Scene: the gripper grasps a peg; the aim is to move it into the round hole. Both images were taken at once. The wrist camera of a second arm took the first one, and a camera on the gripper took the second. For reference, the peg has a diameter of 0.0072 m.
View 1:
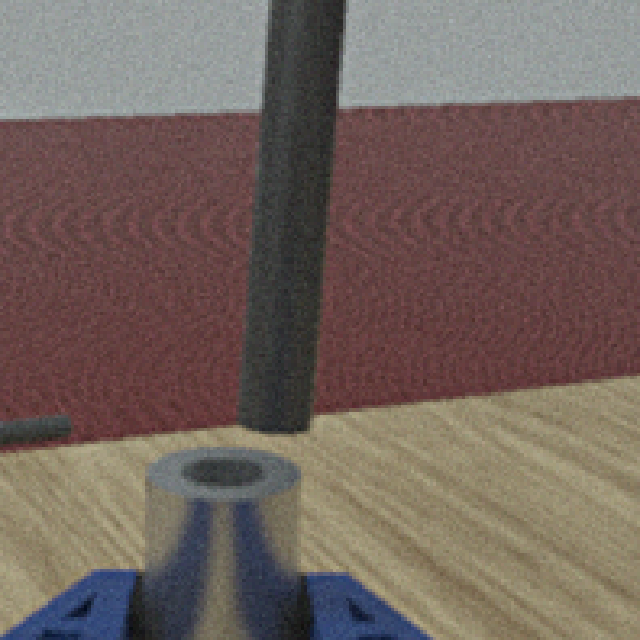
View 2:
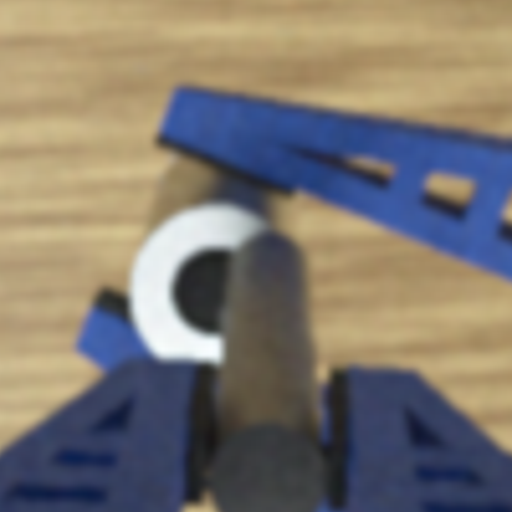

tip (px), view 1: [274, 423]
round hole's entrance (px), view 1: [224, 472]
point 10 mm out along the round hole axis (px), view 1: [226, 372]
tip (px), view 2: [269, 272]
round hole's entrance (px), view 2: [215, 291]
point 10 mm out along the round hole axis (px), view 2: [212, 319]
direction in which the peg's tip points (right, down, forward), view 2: [-0.05, 0.07, 1.00]
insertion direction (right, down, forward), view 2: [-0.04, 0.02, 1.00]
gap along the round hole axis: 6.1 mm
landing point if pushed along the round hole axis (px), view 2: [269, 256]
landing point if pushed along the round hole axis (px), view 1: [272, 485]

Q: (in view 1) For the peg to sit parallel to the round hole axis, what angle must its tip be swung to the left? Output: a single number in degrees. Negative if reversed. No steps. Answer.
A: -3

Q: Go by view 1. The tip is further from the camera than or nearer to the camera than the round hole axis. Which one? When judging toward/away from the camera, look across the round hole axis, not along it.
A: nearer

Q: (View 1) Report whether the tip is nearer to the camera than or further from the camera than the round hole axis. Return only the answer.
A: nearer

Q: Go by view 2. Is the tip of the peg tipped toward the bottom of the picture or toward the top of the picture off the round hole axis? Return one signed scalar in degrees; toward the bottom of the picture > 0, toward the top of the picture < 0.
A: 3

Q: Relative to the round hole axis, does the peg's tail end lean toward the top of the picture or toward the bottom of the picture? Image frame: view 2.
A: up
